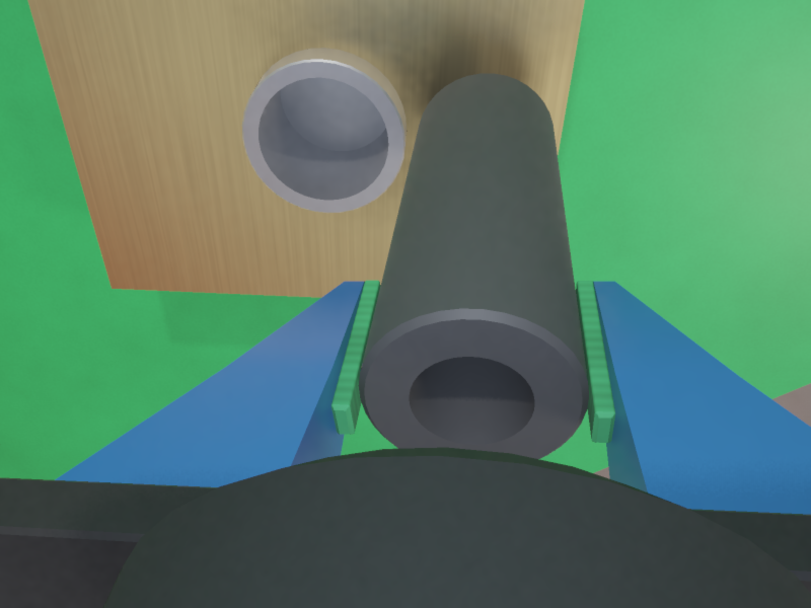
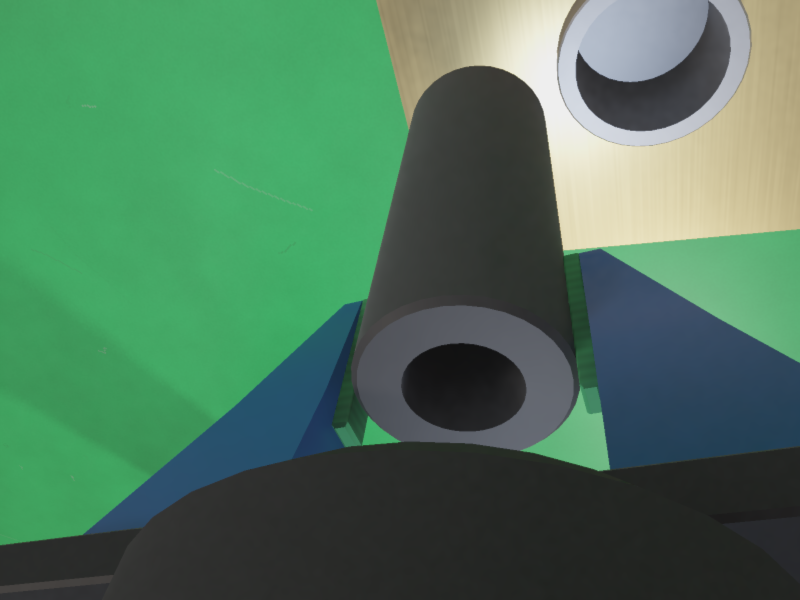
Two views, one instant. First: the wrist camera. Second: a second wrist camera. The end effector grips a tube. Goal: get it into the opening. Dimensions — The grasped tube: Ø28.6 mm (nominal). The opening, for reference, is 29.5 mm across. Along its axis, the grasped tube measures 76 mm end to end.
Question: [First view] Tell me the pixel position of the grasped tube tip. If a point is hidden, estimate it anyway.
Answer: [485, 140]
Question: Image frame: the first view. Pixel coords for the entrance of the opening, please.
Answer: [323, 142]
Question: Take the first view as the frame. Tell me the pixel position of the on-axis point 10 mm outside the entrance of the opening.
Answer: [317, 161]
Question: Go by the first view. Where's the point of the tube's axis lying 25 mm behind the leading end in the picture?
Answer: [481, 199]
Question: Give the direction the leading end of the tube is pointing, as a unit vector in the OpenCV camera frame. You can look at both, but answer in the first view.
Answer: [0.11, -0.61, 0.78]
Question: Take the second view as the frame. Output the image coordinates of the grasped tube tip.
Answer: [477, 132]
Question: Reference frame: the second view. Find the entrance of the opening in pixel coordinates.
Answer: [650, 63]
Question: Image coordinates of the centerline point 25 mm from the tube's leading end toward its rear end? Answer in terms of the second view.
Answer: [474, 189]
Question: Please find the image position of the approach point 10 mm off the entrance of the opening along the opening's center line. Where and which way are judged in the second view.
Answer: [655, 83]
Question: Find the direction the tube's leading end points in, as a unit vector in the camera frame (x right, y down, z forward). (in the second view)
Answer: [0.11, -0.61, 0.78]
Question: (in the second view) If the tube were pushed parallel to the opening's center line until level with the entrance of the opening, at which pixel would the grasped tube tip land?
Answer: [481, 115]
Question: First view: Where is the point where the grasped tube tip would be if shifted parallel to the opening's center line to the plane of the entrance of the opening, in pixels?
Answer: [482, 125]
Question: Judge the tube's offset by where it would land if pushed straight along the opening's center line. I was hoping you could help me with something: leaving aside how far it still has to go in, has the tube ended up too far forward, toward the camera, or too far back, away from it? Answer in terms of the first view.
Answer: forward
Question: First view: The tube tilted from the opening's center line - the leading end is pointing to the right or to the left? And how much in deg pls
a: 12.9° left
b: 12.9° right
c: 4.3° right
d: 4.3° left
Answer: c
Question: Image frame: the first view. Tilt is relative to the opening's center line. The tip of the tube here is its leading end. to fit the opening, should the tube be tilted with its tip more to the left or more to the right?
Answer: left
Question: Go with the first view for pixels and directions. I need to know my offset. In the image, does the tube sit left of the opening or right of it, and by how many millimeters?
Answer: Right of it, 35 mm
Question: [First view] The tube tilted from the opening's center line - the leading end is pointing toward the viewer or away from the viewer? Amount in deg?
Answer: Toward, 1.3°
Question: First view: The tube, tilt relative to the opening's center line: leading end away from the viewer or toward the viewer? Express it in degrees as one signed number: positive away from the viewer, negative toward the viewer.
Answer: -1.3
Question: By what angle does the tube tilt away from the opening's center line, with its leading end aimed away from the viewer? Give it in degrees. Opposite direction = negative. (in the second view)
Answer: 1.4
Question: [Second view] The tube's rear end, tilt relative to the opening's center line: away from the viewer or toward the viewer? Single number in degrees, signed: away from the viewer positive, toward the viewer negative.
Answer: -1.4
